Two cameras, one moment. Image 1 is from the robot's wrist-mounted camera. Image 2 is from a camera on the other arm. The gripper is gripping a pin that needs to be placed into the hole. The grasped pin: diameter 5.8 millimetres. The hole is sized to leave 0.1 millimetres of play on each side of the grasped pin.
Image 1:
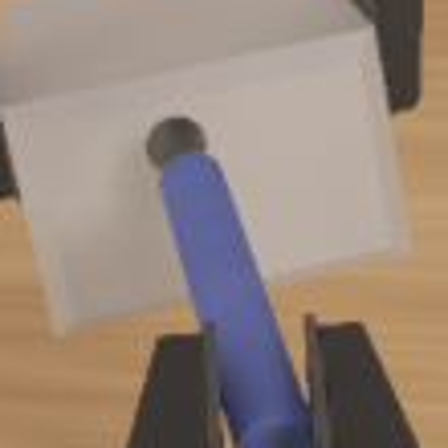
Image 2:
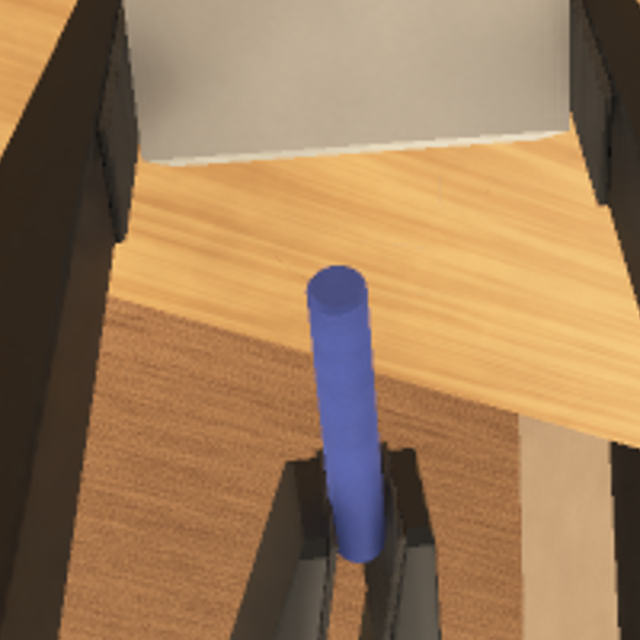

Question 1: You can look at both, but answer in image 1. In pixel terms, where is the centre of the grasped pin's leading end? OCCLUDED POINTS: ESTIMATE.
[190, 178]
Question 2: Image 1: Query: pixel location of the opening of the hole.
[176, 145]
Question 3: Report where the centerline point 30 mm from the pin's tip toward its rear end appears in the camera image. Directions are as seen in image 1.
[252, 369]
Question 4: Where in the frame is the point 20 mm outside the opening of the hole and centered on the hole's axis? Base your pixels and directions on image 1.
[197, 213]
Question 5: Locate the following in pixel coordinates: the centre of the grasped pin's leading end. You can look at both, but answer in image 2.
[336, 285]
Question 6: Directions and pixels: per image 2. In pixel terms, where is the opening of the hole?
[324, 127]
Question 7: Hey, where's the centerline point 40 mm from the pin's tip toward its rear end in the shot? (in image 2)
[359, 538]
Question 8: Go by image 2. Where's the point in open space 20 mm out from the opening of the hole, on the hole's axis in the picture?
[336, 305]
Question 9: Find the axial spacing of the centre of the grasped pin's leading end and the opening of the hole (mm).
16.2 mm
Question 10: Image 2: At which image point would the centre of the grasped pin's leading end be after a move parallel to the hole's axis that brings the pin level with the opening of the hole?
[326, 138]
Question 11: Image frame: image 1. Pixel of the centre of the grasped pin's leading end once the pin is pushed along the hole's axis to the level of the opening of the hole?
[174, 127]
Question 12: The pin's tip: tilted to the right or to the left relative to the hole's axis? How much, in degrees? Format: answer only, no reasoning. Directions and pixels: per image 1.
0 degrees
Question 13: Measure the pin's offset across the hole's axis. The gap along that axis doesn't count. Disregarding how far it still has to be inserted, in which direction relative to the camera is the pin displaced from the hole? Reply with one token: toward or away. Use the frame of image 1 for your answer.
toward
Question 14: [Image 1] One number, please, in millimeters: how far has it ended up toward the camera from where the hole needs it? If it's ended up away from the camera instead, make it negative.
+1.9 mm
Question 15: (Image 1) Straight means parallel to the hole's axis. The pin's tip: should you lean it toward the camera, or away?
away
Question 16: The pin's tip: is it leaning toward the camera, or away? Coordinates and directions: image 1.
toward
